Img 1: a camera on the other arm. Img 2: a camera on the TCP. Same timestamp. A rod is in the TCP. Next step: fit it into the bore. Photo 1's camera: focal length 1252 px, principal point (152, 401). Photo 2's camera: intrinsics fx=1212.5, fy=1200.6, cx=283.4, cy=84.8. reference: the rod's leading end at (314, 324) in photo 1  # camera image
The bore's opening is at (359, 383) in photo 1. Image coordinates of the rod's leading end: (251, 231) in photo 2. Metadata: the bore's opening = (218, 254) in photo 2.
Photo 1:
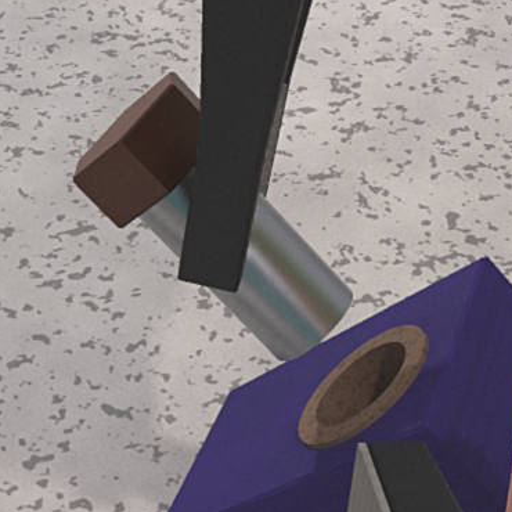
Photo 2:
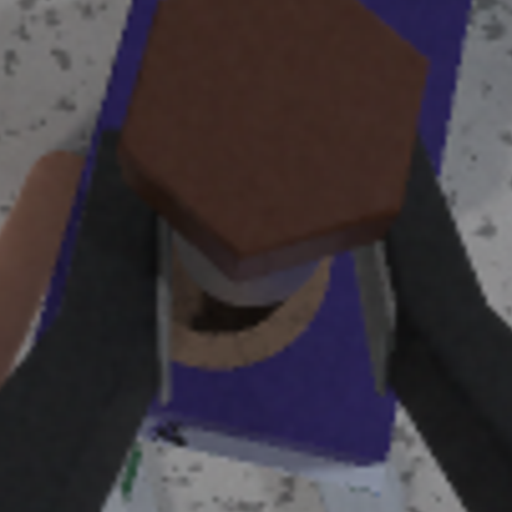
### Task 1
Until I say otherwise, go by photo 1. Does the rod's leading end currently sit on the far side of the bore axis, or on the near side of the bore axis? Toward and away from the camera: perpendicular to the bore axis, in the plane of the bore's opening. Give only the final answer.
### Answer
Far side
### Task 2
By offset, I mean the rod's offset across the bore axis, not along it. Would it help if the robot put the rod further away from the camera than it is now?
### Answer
No
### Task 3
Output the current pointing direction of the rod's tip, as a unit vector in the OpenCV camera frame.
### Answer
[0.69, 0.67, 0.28]
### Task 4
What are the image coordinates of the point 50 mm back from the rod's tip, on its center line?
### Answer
(122, 124)
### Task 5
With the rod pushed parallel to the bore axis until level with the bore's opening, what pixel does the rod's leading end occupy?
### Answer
(360, 373)
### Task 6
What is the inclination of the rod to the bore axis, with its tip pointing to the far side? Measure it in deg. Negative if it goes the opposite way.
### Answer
0
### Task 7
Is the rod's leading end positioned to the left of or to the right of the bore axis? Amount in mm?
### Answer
Right, 1.4 mm
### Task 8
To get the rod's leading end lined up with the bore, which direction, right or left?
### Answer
Left
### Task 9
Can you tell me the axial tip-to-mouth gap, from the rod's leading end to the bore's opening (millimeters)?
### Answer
13.2 mm
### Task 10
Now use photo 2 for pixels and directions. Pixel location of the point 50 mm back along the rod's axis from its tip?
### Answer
(276, 101)
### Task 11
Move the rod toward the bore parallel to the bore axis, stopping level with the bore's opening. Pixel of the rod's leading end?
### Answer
(246, 253)
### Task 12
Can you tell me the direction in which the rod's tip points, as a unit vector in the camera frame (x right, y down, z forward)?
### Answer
[-0.07, 0.33, 0.94]
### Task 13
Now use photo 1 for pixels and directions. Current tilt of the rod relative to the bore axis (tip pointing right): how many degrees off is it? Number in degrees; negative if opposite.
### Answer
0
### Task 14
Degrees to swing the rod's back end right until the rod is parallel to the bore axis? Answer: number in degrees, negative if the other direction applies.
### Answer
0
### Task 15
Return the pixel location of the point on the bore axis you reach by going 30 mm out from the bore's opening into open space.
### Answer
(250, 269)
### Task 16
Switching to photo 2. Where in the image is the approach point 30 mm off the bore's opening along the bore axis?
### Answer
(224, 200)
